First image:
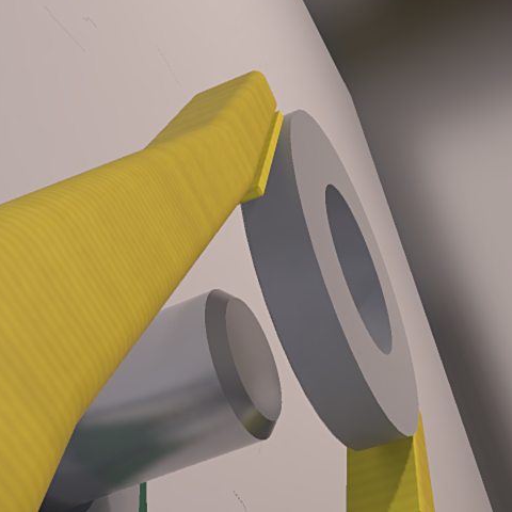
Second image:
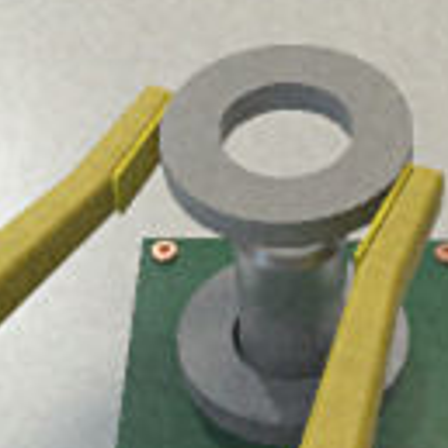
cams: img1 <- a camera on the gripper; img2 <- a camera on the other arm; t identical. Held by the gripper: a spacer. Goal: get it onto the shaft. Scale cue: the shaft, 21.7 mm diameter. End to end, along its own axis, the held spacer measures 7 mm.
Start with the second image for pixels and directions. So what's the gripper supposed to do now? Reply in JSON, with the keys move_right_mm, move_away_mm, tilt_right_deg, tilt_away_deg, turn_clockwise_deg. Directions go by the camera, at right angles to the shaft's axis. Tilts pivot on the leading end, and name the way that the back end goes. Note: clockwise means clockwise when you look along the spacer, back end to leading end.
{"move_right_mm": 0.2, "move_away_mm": -8.0, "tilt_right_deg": 1, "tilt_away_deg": 3, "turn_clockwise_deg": 0}
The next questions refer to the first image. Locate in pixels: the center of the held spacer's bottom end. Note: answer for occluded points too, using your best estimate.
[312, 284]
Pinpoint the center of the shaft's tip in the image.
[255, 357]
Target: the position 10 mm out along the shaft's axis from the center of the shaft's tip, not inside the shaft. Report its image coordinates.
[321, 333]
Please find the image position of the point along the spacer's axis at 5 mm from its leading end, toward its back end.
[344, 273]
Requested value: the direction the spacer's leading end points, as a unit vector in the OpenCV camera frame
[-0.92, 0.33, 0.20]
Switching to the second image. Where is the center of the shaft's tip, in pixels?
[290, 223]
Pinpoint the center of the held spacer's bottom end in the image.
[287, 156]
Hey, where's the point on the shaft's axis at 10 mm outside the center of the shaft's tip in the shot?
[289, 186]
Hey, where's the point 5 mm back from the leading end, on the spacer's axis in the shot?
[286, 137]
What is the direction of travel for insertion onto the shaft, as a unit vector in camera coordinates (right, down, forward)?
[0.03, 0.69, 0.72]
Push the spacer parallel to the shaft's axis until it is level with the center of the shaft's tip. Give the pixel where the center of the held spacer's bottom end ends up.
[288, 194]
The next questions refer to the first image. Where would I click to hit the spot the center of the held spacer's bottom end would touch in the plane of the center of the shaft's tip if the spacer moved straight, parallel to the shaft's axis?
[247, 309]
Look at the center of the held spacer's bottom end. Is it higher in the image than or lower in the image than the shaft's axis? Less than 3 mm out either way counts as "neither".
higher
